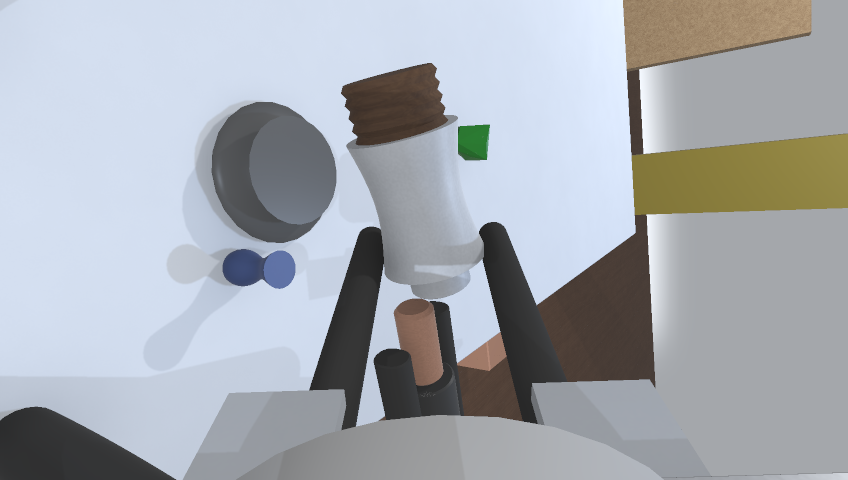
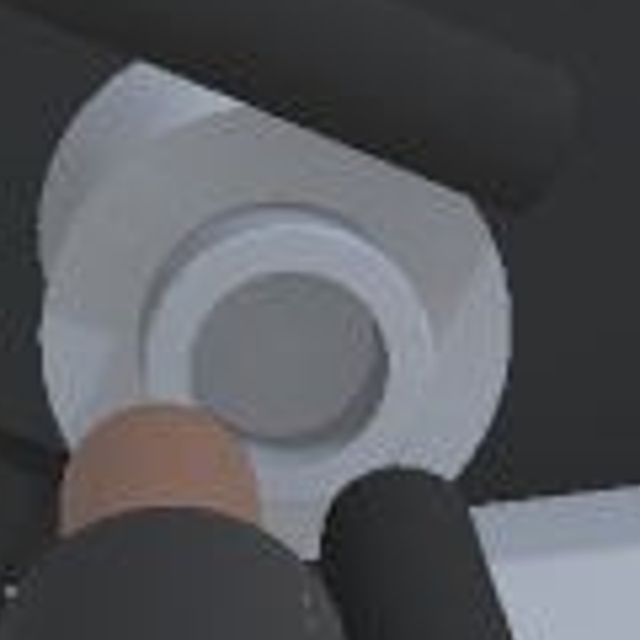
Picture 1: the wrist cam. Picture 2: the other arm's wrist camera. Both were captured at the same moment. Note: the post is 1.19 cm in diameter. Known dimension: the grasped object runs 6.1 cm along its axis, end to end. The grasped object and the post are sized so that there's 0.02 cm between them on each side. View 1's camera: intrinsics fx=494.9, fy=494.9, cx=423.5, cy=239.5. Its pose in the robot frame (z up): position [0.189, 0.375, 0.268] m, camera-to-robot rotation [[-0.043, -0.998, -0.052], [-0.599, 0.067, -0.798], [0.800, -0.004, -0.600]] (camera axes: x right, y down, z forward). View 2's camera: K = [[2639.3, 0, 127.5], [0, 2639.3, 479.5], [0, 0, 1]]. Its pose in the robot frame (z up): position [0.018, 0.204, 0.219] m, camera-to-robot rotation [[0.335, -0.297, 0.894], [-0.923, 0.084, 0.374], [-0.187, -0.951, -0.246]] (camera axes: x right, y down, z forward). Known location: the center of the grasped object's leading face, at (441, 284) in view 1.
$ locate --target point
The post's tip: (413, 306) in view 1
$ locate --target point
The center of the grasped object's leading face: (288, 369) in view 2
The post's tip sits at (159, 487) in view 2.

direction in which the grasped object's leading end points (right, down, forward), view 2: [0.04, 0.27, -0.96]
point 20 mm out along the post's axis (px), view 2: (154, 379)
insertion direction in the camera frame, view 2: [0.01, 0.37, -0.93]
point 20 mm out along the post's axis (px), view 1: (402, 244)
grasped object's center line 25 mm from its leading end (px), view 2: (255, 286)
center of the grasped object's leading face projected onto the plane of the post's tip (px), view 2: (292, 389)
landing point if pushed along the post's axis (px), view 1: (442, 294)
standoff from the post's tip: 3.6 mm

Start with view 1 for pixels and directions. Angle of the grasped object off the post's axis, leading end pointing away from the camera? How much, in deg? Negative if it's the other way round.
-1

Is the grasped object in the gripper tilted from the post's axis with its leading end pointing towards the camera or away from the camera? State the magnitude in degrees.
1 degree towards

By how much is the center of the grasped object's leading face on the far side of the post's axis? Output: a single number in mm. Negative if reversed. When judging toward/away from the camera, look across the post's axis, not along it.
4.2

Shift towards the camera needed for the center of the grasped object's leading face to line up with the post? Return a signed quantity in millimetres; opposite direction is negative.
4.2
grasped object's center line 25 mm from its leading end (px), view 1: (421, 206)

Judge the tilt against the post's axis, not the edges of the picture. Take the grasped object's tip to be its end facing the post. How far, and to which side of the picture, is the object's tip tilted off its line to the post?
6° to the right
